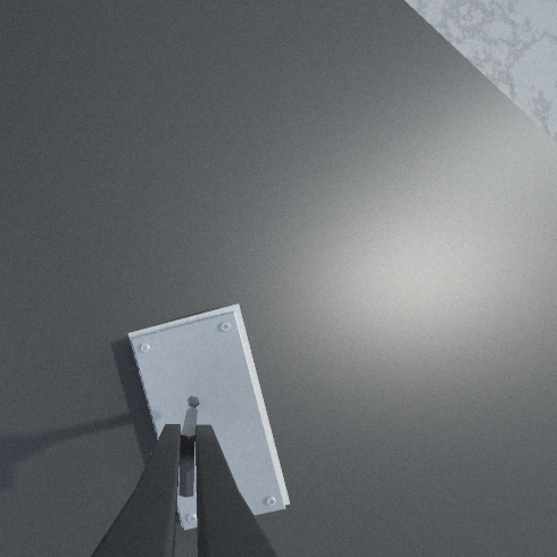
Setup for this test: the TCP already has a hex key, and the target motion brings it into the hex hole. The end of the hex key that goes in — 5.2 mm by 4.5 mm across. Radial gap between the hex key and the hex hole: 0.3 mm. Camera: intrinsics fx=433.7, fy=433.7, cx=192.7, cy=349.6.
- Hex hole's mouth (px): (193, 402)
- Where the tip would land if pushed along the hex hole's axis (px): (194, 407)
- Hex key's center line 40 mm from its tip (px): (188, 436)

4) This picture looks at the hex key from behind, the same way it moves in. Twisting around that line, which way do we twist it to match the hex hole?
Counterclockwise.

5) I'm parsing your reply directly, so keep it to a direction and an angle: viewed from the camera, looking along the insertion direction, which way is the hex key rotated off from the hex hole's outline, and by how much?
clockwise 16°

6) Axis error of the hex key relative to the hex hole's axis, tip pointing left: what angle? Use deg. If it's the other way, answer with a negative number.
3

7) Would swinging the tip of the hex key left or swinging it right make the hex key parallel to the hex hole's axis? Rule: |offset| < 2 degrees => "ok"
Right

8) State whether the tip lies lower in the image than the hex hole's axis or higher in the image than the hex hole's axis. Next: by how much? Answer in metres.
Lower, 0.0024 m

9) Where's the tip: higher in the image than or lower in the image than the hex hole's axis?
Lower
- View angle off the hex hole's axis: 14 degrees

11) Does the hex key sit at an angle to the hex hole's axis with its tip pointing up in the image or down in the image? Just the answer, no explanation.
Down

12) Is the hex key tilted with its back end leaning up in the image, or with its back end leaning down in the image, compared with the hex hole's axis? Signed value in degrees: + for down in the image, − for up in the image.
-3
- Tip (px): (192, 412)

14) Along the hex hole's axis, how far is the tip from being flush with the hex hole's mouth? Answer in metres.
Can't tell exactly when looking along the axis: about 0.0000 to 0.0180 m. A look from the side would settle it.
